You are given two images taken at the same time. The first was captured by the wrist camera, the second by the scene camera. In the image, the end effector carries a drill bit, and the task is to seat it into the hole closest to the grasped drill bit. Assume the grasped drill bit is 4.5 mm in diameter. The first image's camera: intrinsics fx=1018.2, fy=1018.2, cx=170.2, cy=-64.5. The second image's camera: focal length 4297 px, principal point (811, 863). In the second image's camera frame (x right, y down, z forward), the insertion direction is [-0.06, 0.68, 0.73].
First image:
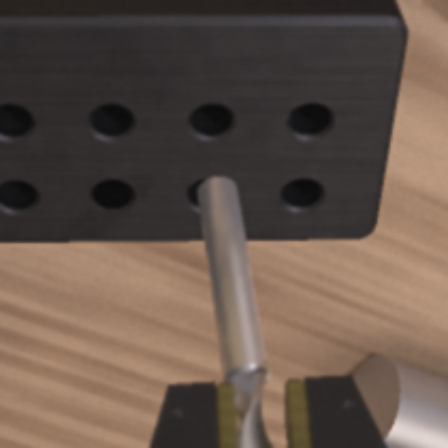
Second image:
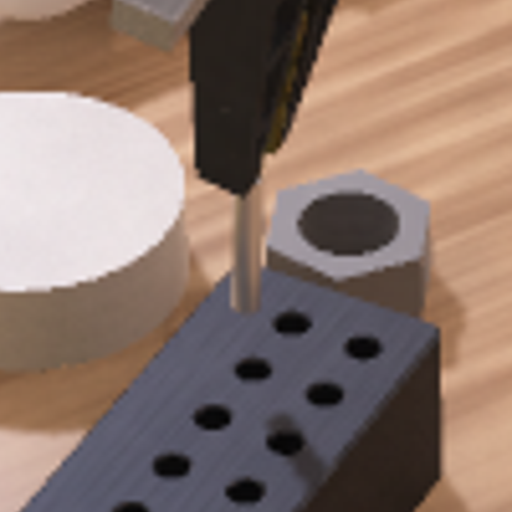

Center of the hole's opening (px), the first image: (211, 122)
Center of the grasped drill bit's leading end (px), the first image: (216, 188)
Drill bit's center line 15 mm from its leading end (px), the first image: (233, 296)
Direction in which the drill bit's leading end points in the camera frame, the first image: [-0.08, -0.53, 0.85]
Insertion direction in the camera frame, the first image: [-0.03, -0.50, 0.87]
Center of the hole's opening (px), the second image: (253, 369)
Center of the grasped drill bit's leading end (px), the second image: (246, 307)
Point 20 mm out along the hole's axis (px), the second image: (248, 267)
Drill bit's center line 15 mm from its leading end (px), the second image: (247, 228)
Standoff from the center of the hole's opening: 12.2 mm
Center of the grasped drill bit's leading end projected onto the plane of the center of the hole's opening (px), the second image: (249, 369)
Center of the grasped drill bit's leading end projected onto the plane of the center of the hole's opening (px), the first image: (210, 118)
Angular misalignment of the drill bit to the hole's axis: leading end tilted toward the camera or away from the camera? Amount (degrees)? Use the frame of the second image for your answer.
1 deg toward
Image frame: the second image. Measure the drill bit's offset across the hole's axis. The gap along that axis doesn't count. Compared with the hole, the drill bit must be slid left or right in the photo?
Right
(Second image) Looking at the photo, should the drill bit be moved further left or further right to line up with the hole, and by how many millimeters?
Further right, 0.6 mm
